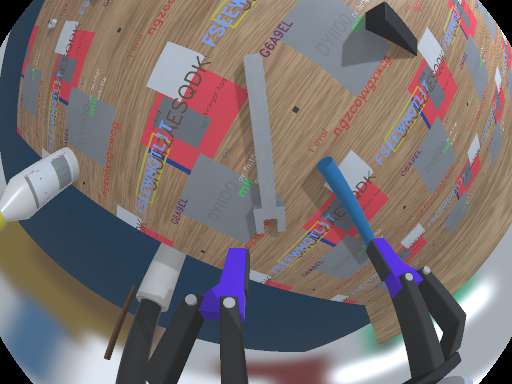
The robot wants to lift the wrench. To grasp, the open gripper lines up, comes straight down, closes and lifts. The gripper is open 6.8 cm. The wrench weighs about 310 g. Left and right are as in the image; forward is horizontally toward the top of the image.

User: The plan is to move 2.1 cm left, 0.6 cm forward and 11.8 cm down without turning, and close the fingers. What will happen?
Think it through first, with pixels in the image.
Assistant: Open fingertips: (233, 162) and (297, 161)
Their height above the table: 0.5 cm
Way in: clear.
The fingers overlap it by 0.5 cm from their tips.
Width at the pads: 1.7 cm
Once gripped, the pads press on it about 5° from head-on.
Weight: about 310 g
Center of mass: (264, 163), 0.1 cm horizontally from the middle of where it's gripped
The pads can hold that.
Answer: It's held firmly, and lifts cleanly.

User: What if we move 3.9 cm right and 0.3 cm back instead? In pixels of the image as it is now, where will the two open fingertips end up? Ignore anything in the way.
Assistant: (321, 254) and (408, 240)

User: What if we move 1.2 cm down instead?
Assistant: (250, 238) and (359, 232)

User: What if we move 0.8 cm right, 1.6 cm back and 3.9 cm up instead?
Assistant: (267, 337) and (393, 311)

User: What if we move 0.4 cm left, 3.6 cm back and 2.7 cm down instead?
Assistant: (246, 258) and (333, 254)

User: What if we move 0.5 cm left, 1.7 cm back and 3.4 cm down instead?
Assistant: (244, 234) and (335, 231)

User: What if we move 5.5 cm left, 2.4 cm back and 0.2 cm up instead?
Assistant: (165, 275) and (272, 281)

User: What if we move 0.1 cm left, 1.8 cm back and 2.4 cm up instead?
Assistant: (246, 311) and (369, 296)

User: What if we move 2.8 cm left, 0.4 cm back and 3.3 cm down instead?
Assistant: (210, 219) and (309, 218)
